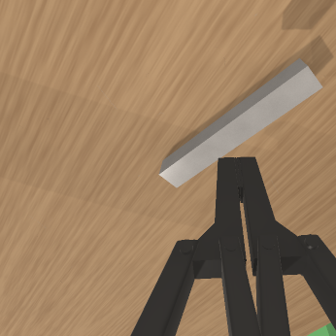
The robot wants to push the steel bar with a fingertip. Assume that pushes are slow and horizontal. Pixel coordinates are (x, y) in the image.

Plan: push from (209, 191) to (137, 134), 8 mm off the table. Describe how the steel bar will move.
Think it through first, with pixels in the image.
In the image, it goes mostly left.
The center of mass is at (233, 128).
The push's line passes below the center of mass.
Pushing left, below the center of mass, turns it clockwise.
Answer: It slides, and turns clockwise by about 35° (seen from above).
